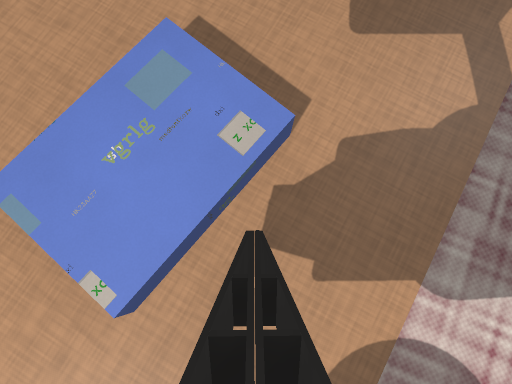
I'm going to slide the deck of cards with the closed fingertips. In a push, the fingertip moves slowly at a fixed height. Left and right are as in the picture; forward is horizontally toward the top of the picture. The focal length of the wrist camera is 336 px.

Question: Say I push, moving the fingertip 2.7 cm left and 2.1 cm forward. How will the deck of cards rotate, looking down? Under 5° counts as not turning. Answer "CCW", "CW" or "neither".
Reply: neither

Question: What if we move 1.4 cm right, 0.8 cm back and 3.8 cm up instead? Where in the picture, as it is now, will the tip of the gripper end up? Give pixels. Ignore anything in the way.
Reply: [310, 268]

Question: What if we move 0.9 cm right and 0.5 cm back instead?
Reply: [279, 259]
